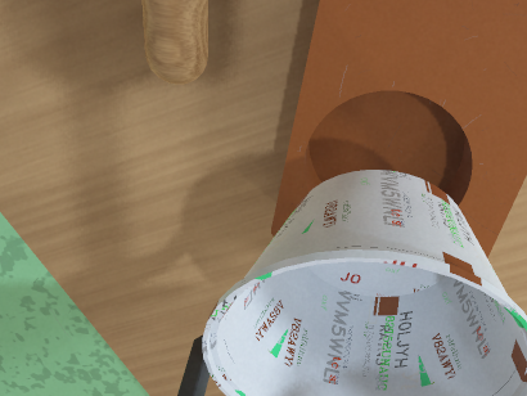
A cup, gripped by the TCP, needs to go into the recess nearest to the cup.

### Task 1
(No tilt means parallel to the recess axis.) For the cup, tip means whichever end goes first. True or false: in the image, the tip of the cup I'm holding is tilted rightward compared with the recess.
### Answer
True

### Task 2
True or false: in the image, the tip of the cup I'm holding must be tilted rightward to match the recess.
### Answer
False

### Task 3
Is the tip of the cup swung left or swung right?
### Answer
It's swung right.

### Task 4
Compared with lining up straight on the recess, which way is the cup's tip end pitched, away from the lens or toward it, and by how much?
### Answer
Toward the lens, 10°

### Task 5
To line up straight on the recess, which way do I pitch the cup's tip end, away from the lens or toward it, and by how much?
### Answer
Away from the lens, 10°

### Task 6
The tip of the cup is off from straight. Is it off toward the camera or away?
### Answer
toward

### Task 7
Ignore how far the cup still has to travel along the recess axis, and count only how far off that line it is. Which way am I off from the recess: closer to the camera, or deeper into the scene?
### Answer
Deeper into the scene.

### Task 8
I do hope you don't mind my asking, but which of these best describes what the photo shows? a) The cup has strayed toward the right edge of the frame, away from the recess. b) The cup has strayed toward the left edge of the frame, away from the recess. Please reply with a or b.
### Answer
b

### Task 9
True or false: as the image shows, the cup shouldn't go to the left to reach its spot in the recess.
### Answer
True
